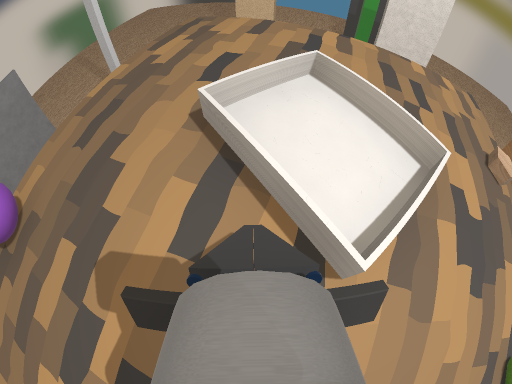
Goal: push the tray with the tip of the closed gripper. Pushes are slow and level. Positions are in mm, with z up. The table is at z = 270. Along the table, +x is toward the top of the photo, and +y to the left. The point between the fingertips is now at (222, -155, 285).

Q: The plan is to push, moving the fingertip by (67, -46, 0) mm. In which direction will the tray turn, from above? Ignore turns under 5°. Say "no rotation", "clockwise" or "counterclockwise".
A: no rotation
